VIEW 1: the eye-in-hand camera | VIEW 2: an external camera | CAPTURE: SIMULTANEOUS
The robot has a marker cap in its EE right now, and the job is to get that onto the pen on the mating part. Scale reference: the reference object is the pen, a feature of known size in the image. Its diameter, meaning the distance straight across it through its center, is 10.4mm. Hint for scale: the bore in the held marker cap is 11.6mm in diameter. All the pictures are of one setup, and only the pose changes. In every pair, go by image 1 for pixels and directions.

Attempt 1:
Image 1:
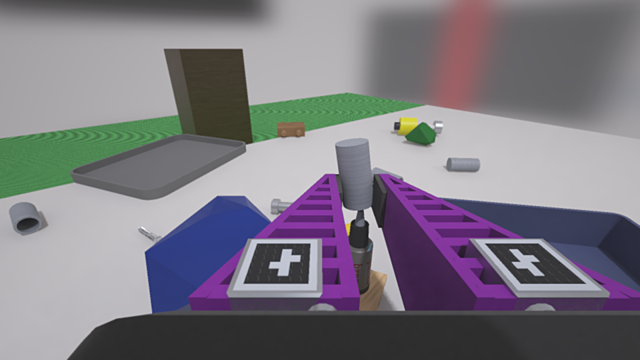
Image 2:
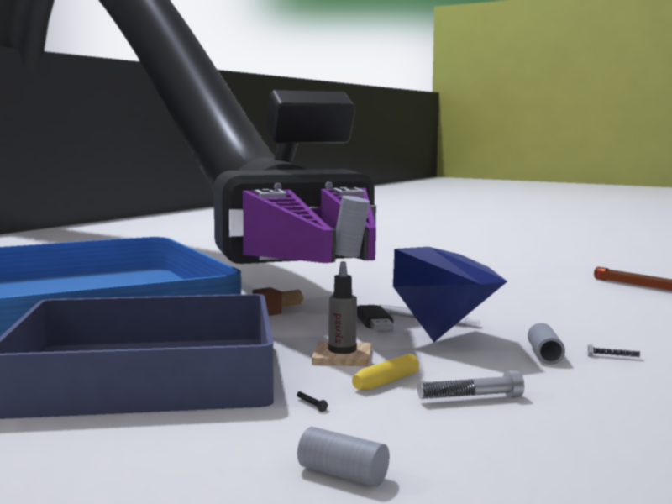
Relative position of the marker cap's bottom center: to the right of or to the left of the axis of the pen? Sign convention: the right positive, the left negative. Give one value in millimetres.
-1.4

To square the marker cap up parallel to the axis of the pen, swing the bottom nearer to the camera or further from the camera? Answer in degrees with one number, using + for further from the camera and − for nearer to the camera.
4.7
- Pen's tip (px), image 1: (360, 210)
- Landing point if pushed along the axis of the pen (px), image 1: (357, 211)
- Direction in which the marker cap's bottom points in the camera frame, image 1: [0.15, 0.93, 0.33]

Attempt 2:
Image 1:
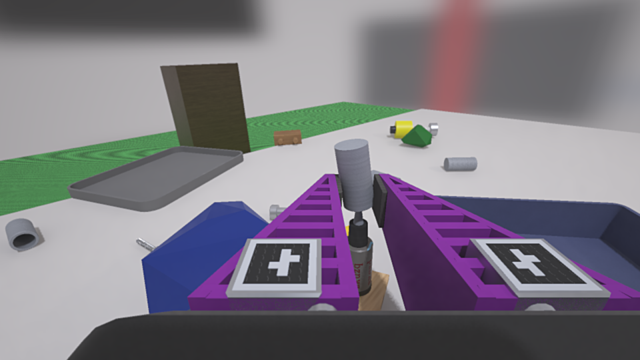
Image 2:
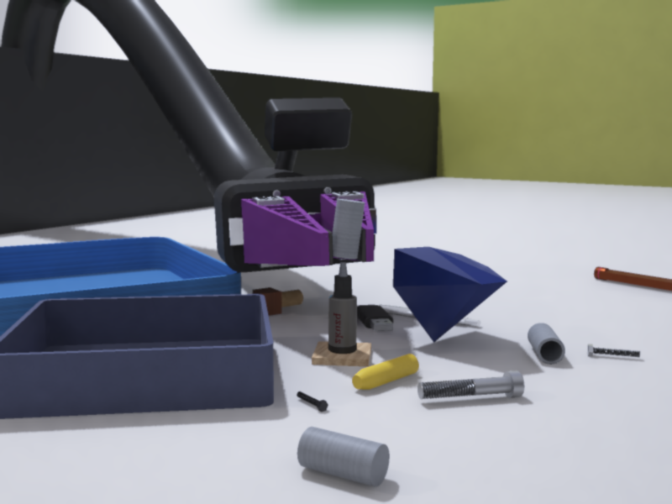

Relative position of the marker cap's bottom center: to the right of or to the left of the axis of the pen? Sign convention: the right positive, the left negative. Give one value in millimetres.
0.0

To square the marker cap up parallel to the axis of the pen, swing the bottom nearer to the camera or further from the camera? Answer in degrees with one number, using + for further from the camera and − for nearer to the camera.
-1.6
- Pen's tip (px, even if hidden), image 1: (358, 209)
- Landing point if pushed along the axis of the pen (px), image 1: (358, 209)
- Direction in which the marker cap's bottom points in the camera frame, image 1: [0.17, 0.90, 0.41]

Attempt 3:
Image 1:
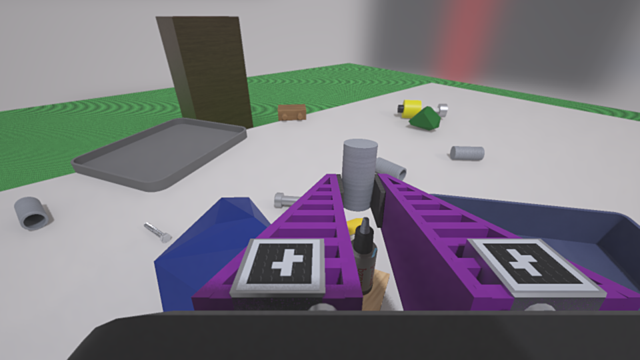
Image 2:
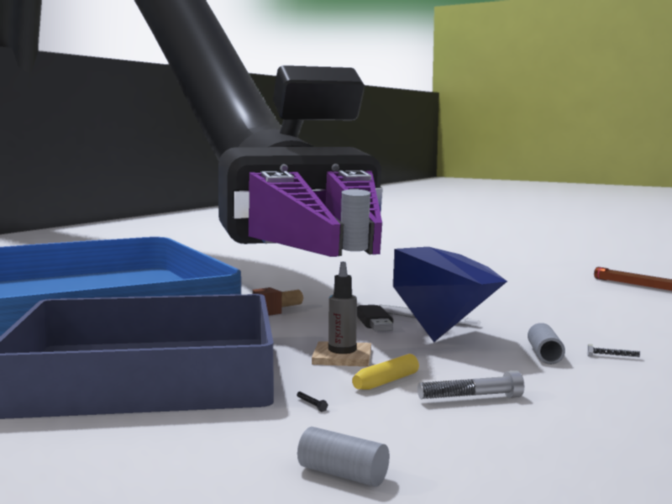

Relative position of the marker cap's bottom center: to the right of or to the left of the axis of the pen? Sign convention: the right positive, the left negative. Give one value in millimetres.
-5.7

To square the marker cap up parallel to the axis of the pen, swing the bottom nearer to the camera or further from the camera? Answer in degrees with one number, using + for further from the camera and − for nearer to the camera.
7.8
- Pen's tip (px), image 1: (366, 218)
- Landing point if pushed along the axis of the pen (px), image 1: (354, 216)
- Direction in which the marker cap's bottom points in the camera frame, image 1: [-0.02, 0.92, 0.40]

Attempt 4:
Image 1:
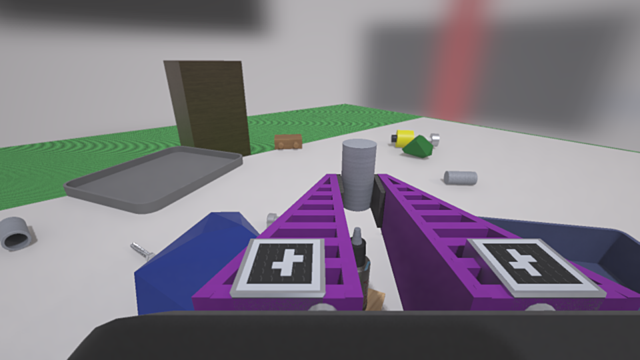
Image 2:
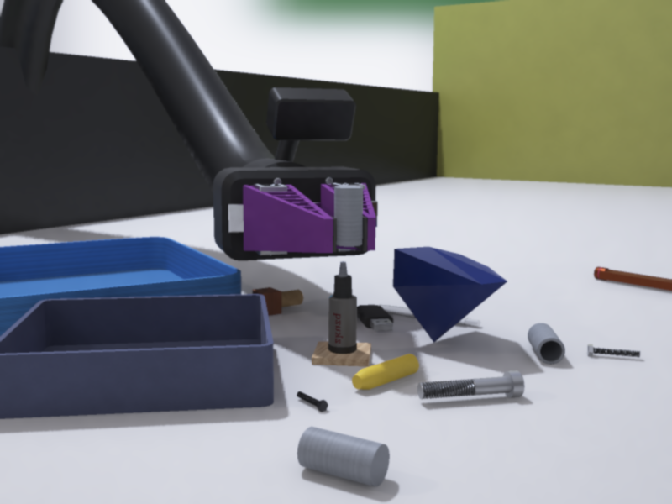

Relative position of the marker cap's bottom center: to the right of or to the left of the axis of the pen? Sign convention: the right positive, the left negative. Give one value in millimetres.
-1.6

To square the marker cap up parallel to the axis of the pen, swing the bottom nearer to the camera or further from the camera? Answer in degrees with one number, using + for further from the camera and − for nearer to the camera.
0.0
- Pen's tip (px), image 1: (357, 228)
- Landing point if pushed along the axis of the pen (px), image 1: (354, 222)
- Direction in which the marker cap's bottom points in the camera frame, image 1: [0.00, 0.92, 0.40]
